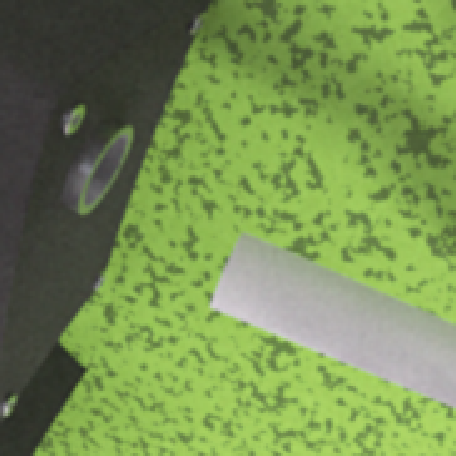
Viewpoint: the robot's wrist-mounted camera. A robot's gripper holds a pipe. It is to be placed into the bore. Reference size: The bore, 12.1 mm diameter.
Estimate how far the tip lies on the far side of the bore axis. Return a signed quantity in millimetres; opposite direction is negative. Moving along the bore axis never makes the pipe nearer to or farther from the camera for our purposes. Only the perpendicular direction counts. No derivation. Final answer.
-4.4
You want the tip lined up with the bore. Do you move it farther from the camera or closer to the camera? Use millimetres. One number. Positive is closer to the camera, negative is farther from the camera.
-4.4
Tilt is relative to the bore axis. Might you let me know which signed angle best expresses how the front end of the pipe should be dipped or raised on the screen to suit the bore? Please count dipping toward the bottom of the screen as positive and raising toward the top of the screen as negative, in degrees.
-6°
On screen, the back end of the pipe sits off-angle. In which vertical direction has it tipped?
Up
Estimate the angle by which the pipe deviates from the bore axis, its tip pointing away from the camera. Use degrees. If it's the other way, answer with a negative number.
-2
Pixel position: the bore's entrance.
[106, 170]
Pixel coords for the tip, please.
[226, 269]
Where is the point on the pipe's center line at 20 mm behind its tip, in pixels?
[349, 321]
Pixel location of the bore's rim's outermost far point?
[113, 175]
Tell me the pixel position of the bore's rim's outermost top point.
[126, 135]
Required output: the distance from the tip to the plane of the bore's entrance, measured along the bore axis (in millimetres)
24.8
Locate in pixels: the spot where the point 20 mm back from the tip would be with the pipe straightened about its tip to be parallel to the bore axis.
[343, 335]
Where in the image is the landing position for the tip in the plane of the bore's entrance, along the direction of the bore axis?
[87, 188]
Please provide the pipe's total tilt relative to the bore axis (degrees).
7
